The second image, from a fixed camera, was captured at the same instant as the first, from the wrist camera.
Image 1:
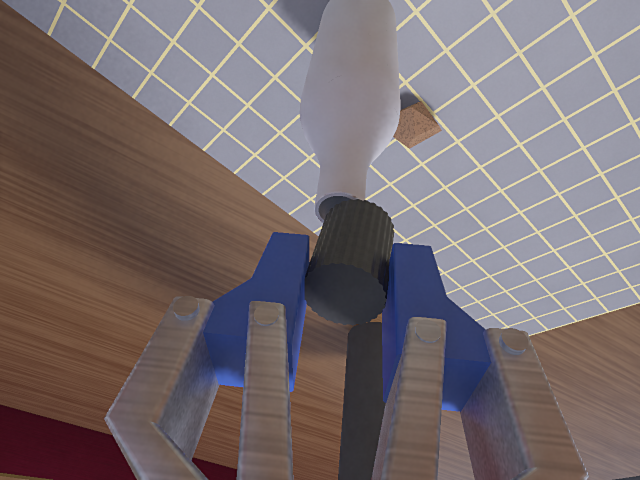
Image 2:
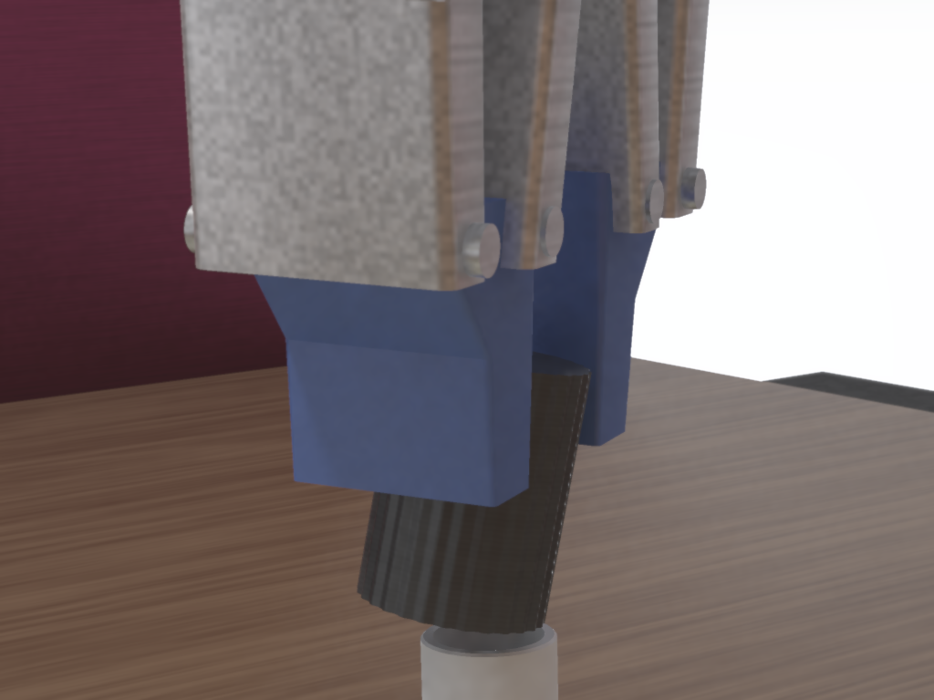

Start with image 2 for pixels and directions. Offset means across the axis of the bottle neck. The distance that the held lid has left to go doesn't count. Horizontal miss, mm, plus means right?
-3.8 mm
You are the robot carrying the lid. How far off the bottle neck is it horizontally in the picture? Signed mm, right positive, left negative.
-3.8 mm
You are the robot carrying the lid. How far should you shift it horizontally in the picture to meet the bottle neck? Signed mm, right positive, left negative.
+3.8 mm
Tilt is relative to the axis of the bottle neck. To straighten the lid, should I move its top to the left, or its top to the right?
Top to the left
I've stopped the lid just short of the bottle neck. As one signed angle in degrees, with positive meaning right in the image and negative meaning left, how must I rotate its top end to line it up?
-11°
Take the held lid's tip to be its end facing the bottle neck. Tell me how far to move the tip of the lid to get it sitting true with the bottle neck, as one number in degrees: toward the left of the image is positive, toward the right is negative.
-11°
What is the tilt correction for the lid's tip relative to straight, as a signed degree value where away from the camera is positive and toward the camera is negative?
+2°
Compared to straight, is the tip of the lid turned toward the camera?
Yes
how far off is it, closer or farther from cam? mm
closer, 4.5 mm
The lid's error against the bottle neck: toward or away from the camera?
Toward
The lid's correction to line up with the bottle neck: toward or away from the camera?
Away
